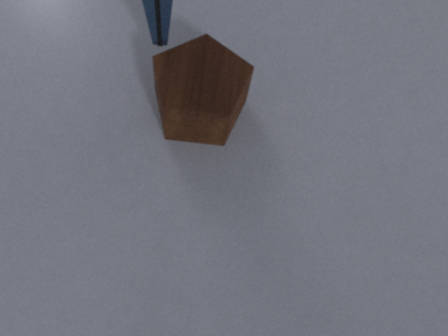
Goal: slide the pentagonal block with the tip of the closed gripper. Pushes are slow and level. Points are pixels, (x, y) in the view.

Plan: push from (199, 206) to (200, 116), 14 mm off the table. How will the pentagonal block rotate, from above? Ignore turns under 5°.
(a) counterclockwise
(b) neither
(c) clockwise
b

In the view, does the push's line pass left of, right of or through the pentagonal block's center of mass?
Through it

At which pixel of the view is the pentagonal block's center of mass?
(199, 92)

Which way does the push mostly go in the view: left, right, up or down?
up
